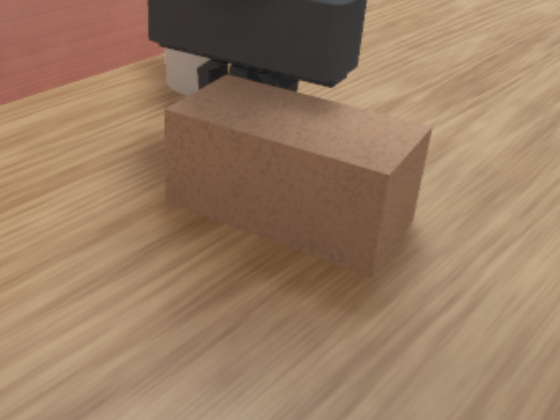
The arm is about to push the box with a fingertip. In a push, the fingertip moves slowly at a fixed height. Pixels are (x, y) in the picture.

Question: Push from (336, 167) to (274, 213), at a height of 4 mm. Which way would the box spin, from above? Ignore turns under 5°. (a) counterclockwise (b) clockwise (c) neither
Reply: c
